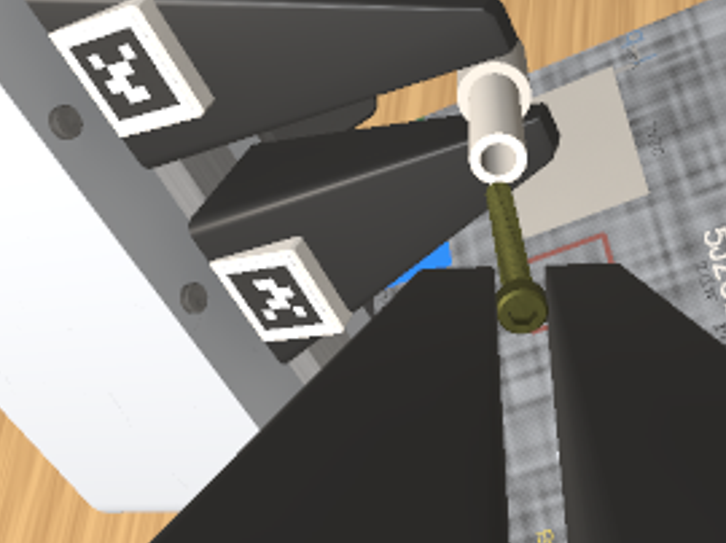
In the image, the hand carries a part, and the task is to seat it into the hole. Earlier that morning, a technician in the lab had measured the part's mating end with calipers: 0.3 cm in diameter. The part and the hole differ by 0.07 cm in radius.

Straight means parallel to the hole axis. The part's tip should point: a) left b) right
b
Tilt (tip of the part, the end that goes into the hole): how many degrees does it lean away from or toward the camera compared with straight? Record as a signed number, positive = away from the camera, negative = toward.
5°
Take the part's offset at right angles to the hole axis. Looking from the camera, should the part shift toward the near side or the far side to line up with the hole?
Far side
